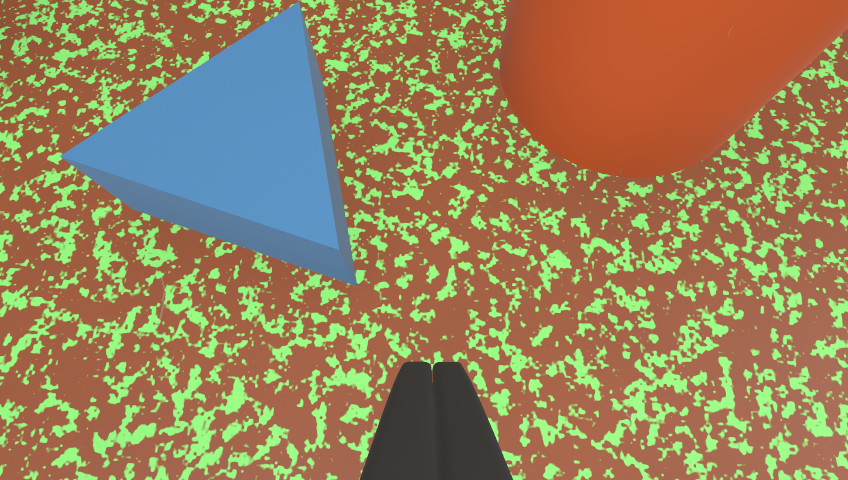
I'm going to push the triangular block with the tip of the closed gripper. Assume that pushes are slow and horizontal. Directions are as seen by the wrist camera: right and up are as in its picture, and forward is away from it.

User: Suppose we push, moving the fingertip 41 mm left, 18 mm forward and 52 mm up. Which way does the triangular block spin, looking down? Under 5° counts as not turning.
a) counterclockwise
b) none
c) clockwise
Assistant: a
